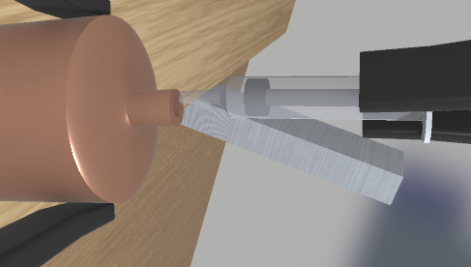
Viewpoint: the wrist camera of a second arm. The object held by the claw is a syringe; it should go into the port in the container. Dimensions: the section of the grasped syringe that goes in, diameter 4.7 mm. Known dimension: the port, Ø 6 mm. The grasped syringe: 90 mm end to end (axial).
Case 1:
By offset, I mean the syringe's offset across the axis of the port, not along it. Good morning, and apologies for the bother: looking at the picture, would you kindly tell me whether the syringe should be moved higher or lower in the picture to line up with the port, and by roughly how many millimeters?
Lower, by 3.3 mm
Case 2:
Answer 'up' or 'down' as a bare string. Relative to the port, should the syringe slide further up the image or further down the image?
down
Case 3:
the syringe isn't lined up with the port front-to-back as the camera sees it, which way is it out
back, away from the camera
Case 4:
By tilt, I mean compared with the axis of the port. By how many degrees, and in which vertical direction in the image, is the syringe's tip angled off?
3° up
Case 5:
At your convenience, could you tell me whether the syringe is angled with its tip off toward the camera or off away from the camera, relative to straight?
Toward
